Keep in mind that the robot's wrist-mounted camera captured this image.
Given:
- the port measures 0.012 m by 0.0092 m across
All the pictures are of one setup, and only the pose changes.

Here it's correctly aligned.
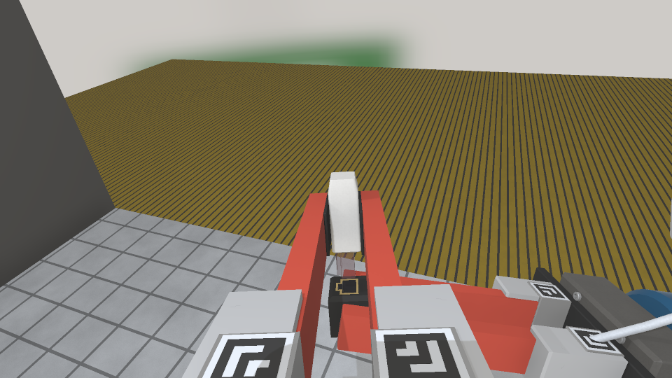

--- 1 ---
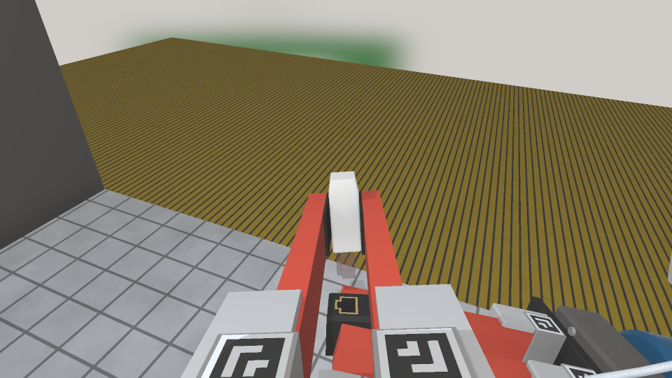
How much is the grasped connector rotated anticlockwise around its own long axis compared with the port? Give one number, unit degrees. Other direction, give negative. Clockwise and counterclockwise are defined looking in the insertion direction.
2
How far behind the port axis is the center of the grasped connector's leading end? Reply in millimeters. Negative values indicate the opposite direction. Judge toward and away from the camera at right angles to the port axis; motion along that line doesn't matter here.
5
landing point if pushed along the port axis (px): (347, 298)
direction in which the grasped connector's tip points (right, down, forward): [0.06, 0.96, 0.29]

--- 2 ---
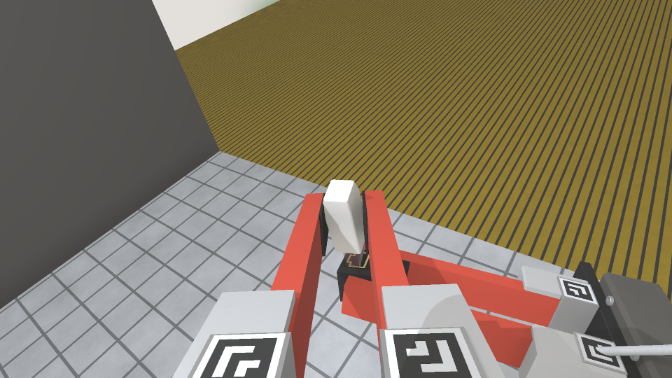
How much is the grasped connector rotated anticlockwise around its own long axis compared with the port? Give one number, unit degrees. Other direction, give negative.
0
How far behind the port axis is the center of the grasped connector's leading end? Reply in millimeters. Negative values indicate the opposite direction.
-4
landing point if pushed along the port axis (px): (356, 264)
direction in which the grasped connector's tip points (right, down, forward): [0.19, 0.72, 0.67]

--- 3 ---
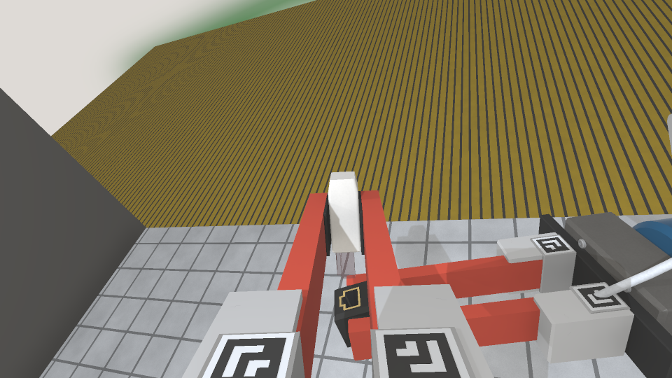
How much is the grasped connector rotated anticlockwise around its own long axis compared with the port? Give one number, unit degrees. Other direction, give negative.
0
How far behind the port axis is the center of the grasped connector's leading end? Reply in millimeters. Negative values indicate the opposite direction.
-2
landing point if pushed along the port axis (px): (359, 297)
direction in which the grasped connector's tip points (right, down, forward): [0.06, 0.96, 0.29]

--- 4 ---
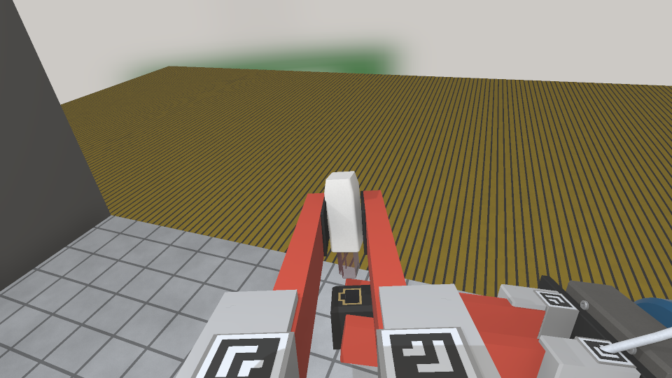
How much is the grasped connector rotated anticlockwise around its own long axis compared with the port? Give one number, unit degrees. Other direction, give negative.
-11
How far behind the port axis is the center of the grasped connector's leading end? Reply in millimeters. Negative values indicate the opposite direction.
6
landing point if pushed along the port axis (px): (352, 290)
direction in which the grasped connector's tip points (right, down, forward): [0.11, 0.95, 0.28]

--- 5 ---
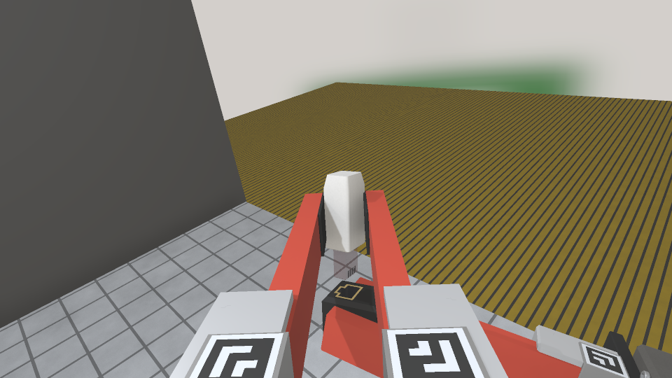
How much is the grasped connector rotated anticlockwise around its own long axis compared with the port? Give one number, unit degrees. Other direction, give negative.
-7
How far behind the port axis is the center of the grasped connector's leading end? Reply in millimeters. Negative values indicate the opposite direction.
0
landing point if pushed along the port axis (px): (346, 292)
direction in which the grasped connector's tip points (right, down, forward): [0.02, 0.98, 0.20]
